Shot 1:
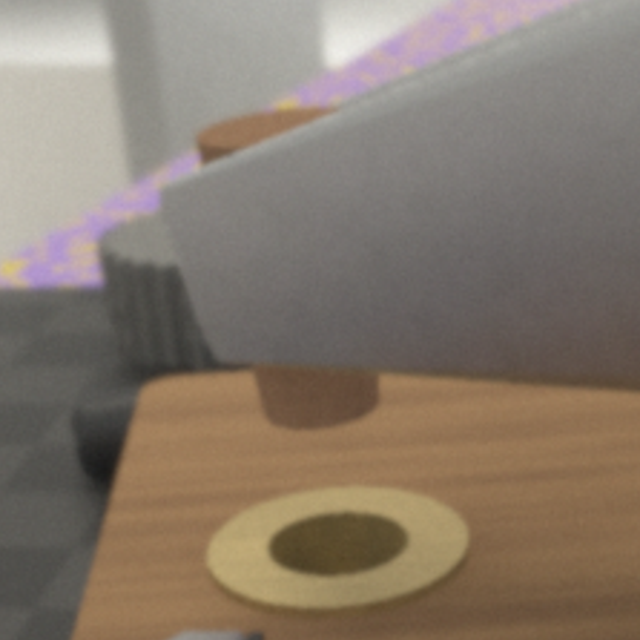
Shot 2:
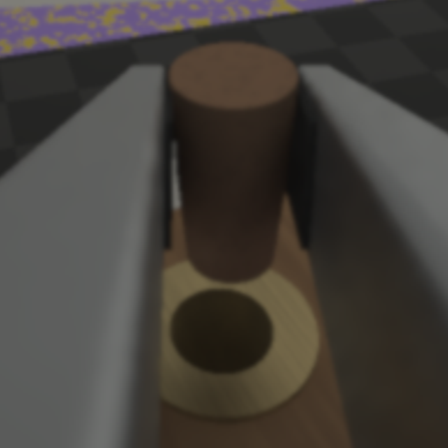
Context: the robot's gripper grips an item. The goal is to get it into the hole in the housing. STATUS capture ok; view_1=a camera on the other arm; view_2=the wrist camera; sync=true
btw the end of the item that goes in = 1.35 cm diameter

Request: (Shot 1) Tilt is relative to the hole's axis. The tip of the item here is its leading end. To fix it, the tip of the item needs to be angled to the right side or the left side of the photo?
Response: It needs to be angled to the left side.
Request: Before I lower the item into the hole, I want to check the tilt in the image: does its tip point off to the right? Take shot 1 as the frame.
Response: Yes
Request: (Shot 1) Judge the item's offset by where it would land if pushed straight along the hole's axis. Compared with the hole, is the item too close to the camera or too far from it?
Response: Too far
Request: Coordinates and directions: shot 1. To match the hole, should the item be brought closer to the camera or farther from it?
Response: Closer
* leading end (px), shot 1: (322, 406)
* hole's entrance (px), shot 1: (338, 542)
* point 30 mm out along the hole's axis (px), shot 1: (310, 252)
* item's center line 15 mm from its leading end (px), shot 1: (297, 256)
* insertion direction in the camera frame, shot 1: [0.04, 0.86, 0.51]
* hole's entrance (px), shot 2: (221, 328)
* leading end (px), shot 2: (230, 251)
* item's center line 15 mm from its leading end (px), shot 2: (231, 158)
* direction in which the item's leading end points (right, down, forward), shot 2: [0.02, 0.86, 0.51]
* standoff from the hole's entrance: 14.4 mm
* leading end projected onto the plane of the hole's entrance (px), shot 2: (226, 324)
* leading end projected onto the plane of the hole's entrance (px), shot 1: (335, 538)
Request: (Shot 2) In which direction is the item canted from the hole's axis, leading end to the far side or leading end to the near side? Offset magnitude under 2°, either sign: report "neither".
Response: near side
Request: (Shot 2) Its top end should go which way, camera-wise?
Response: Toward the camera.
